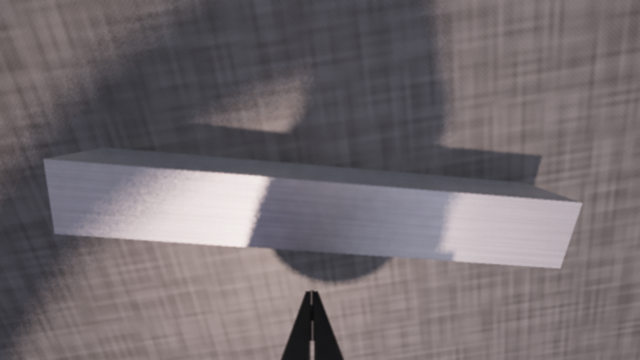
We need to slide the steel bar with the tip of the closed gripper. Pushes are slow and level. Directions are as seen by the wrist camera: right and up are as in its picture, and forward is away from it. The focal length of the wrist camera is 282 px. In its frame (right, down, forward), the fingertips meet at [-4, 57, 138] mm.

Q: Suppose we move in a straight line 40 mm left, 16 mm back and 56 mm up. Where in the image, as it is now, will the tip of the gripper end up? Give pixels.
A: [218, 182]

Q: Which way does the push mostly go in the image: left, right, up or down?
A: up

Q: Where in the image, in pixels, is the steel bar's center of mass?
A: [321, 204]

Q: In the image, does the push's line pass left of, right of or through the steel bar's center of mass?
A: Left of it

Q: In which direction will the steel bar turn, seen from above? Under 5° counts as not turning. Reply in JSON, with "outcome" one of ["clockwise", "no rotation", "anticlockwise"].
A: {"outcome": "clockwise"}

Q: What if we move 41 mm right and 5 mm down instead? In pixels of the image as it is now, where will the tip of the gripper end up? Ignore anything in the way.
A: [395, 305]

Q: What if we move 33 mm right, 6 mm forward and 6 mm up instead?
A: [376, 279]

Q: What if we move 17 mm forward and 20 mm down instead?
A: [312, 319]

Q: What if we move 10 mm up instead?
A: [311, 277]

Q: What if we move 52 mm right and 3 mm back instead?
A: [421, 299]
